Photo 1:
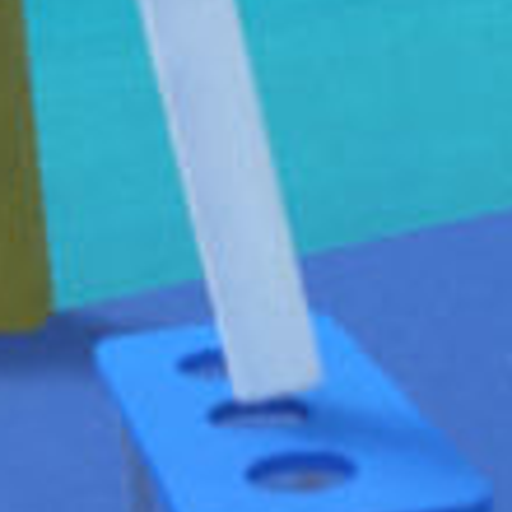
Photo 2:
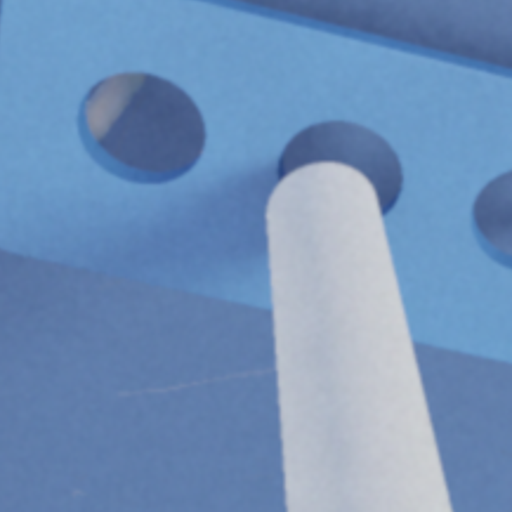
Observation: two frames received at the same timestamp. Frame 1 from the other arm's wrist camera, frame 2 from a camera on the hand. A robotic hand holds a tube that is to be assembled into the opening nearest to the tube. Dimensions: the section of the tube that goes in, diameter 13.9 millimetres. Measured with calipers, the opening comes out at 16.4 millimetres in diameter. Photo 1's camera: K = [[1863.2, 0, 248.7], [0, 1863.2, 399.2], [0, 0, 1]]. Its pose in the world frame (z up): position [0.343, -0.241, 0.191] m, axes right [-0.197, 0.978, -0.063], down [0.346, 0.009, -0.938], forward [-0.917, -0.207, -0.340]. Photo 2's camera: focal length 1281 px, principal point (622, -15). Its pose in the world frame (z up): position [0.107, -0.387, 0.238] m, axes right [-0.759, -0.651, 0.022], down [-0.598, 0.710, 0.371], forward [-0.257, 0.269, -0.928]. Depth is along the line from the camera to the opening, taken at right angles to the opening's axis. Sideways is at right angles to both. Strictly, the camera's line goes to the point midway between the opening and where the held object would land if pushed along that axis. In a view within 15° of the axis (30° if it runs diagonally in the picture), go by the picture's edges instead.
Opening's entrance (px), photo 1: (259, 412)
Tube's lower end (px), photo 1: (280, 392)
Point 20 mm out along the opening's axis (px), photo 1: (251, 289)
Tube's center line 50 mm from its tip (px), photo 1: (204, 74)
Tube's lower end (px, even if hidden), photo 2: (322, 208)
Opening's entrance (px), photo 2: (340, 175)
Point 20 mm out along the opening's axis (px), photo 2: (309, 263)
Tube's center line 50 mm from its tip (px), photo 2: (360, 454)
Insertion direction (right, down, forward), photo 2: [-0.02, -0.37, 0.93]
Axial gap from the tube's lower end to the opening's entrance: 3.2 mm
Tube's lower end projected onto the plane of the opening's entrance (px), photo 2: (326, 195)
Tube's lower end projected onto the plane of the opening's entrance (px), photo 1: (282, 411)

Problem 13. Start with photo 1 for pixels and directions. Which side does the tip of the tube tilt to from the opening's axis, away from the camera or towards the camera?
Towards

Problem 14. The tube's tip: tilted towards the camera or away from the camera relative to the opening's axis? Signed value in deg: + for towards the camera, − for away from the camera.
12

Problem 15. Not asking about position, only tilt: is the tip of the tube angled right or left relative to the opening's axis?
Right

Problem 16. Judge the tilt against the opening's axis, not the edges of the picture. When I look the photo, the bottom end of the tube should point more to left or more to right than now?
left

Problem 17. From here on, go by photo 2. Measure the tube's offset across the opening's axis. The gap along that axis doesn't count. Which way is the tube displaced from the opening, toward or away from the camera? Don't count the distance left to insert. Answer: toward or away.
away

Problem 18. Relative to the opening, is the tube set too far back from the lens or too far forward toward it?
Too far back from the lens, 3.5 mm.

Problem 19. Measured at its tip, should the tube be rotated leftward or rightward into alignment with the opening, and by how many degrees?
Rightward, 13°

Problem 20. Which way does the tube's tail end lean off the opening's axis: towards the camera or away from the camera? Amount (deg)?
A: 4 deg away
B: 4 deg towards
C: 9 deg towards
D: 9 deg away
C

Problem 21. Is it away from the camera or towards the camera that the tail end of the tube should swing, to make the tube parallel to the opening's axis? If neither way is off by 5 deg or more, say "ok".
Away
